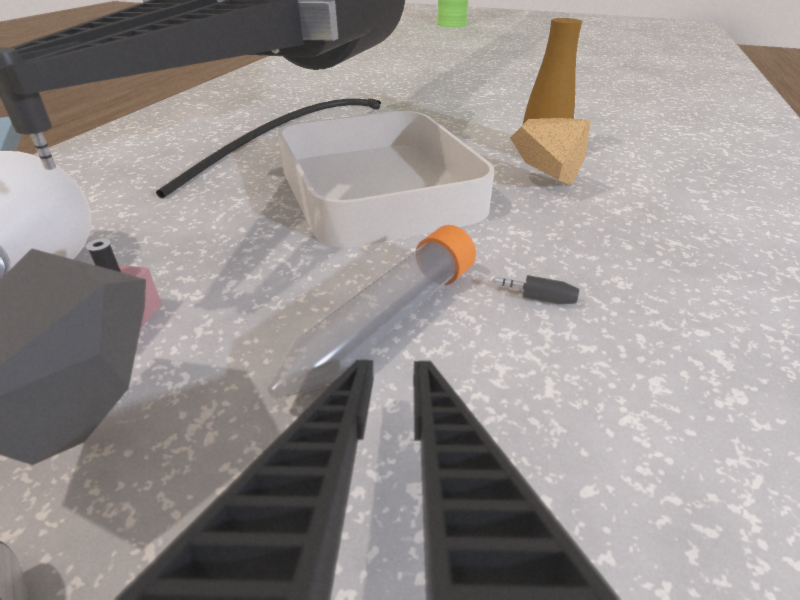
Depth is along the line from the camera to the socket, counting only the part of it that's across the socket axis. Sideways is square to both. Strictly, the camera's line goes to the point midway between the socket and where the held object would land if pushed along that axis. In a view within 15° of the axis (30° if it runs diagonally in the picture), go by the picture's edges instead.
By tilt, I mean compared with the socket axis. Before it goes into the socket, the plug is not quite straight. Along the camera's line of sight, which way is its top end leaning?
Toward the camera

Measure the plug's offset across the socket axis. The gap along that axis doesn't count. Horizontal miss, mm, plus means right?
-4 mm

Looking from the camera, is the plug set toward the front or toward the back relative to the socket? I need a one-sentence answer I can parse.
It is set toward the front.

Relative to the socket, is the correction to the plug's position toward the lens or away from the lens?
Away from the lens

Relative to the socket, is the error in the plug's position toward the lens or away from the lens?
Toward the lens
